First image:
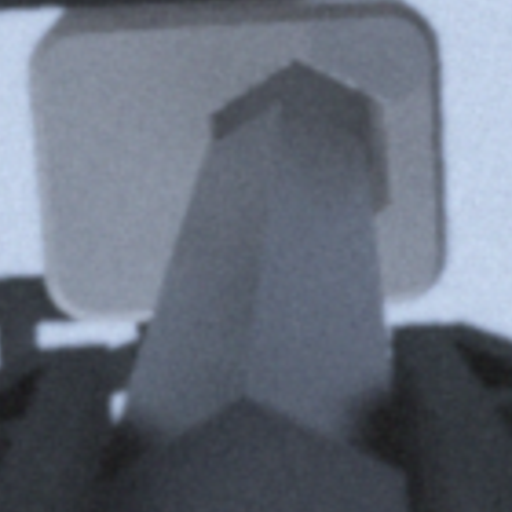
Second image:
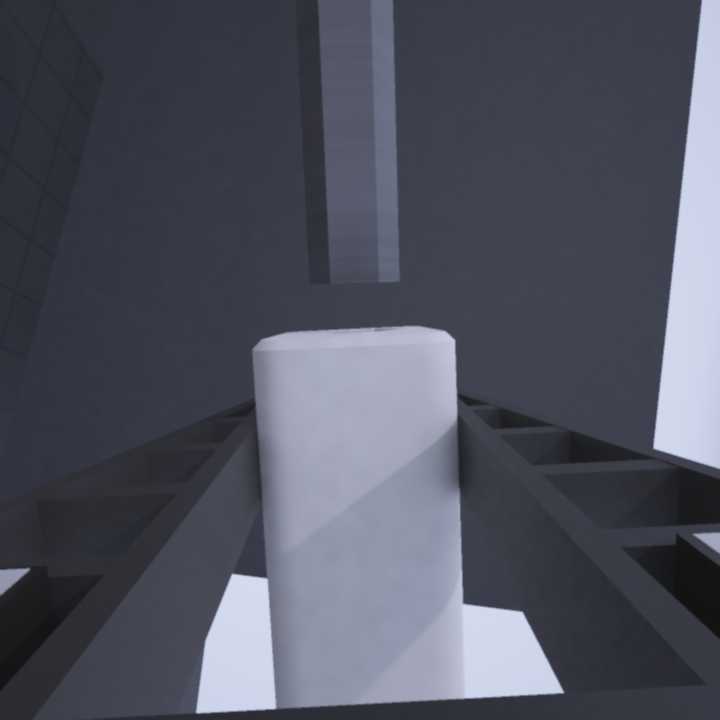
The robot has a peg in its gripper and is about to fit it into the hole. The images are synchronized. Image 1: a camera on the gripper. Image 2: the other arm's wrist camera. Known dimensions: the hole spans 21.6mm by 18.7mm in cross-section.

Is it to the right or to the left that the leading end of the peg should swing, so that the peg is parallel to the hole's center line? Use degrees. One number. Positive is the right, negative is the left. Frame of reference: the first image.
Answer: -3.1
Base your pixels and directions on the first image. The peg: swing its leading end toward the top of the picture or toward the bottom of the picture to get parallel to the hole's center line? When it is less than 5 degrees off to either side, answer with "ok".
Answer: ok
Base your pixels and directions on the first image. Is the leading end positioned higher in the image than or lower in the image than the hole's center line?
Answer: Lower
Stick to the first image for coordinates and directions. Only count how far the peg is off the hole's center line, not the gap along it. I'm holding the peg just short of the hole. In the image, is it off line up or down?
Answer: down
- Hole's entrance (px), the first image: [301, 158]
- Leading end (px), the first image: [287, 188]
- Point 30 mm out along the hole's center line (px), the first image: [316, 213]
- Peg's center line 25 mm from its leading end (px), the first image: [282, 244]
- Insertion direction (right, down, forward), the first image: [-0.04, -0.22, 0.97]
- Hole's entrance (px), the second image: [350, 331]
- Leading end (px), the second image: [354, 283]
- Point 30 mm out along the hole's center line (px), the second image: [343, 186]
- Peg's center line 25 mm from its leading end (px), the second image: [349, 156]
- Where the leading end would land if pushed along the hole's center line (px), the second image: [356, 331]
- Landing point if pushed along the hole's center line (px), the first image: [284, 171]
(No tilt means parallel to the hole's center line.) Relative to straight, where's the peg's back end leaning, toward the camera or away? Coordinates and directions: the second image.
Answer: It's leaning toward the camera.
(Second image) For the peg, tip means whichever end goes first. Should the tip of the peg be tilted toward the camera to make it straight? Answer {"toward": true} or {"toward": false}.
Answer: {"toward": true}
